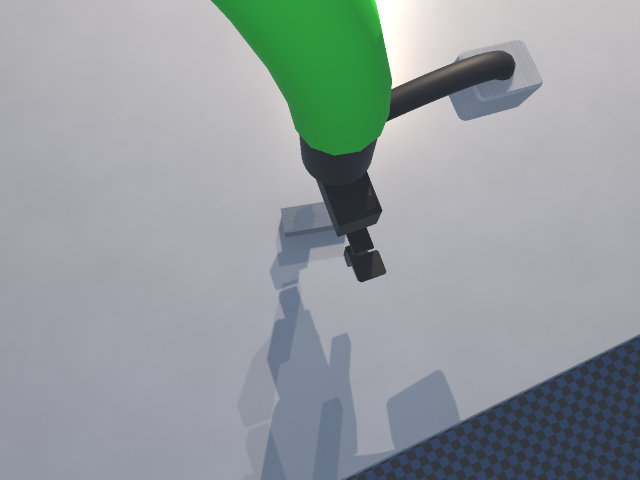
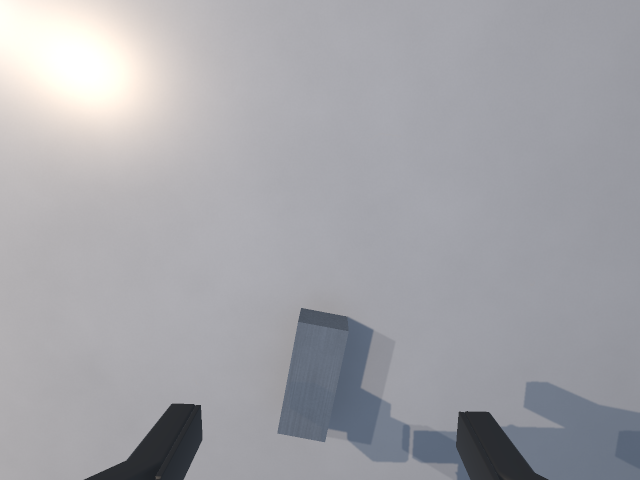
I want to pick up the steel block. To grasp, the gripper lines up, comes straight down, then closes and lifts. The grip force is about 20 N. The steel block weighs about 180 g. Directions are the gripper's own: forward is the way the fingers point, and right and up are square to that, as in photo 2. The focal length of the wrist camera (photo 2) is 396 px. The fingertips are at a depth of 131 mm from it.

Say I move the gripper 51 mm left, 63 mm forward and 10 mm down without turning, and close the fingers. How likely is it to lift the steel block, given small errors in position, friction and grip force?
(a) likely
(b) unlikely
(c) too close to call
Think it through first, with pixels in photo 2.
Open fingertips: [142, 356] and [311, 360]
Their height above the table: 3 mm
Way in: a finger hits the steel block at [312, 363].
Answer: b

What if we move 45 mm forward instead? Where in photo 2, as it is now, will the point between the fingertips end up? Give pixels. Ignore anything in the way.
[329, 359]
